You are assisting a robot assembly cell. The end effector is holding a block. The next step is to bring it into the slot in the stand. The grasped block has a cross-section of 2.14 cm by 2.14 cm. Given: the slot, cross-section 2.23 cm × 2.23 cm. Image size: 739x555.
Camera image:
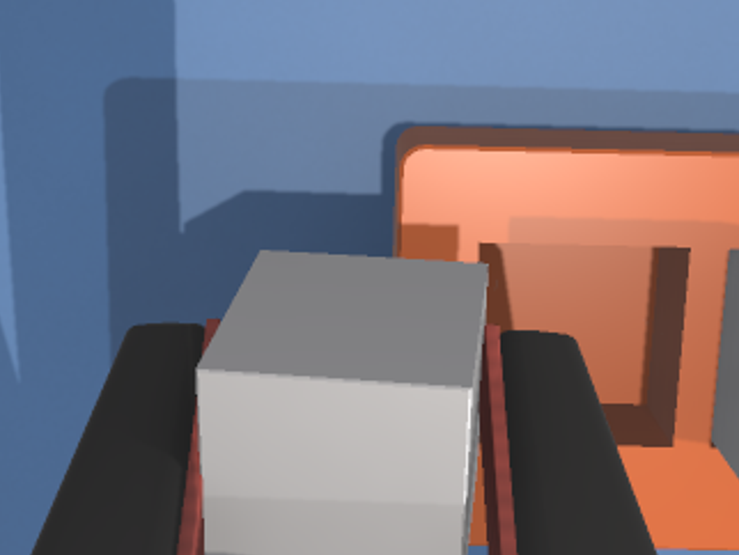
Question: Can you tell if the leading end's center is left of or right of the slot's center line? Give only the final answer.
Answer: Left

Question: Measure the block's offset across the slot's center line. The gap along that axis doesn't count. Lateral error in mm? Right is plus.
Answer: -20 mm

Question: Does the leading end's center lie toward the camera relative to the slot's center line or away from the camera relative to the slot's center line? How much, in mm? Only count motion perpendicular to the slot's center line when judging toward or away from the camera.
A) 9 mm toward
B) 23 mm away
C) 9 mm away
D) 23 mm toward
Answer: A

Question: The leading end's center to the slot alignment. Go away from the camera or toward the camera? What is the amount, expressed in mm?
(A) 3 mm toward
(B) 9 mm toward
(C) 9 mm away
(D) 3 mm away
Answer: C

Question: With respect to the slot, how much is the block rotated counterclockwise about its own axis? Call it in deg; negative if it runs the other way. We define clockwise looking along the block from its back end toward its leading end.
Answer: 0

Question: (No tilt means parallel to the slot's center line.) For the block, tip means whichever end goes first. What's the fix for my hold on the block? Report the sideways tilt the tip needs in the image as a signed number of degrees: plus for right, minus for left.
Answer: -10°

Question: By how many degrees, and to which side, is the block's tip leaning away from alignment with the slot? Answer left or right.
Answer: 10 degrees, right

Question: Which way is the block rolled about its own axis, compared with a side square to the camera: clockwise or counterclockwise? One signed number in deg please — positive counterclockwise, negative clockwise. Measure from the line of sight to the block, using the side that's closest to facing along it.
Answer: 14

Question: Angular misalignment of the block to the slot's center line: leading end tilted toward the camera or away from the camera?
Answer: Toward

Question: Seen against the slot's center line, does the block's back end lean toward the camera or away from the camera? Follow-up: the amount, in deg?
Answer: Away, 6°
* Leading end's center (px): [371, 359]
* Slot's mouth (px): [577, 347]
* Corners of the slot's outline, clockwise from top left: [478, 242], [690, 247], [673, 447], [469, 443]
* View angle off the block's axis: 26°
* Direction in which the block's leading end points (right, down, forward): [0.12, -0.42, 0.90]
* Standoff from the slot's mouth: 14 mm
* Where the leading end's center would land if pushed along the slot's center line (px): [371, 322]
